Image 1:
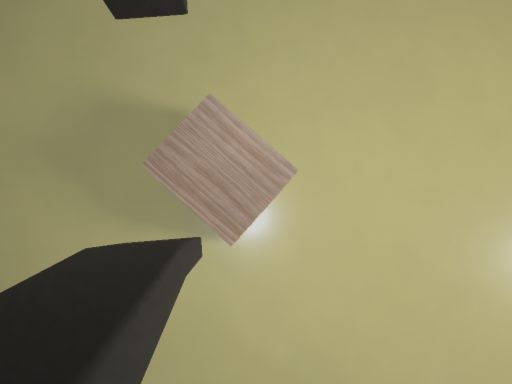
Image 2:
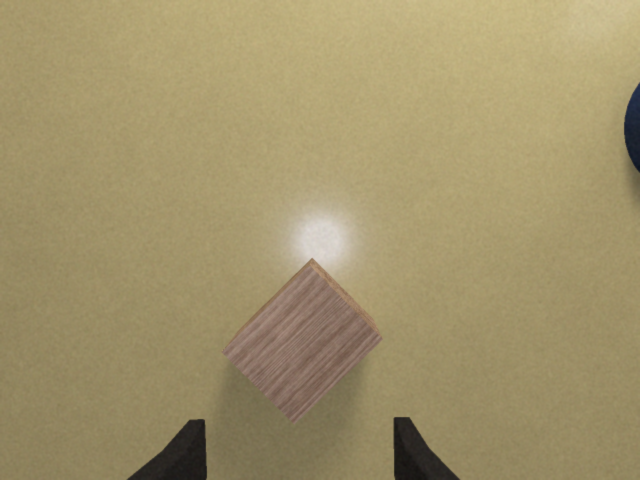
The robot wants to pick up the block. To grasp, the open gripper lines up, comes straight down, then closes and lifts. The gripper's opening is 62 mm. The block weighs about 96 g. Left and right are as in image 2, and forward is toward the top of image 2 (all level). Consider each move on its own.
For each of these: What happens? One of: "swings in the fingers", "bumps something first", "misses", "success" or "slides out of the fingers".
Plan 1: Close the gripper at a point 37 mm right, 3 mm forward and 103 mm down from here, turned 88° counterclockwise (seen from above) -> slides out of the fingers
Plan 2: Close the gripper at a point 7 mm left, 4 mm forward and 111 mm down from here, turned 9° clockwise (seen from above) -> bumps something first
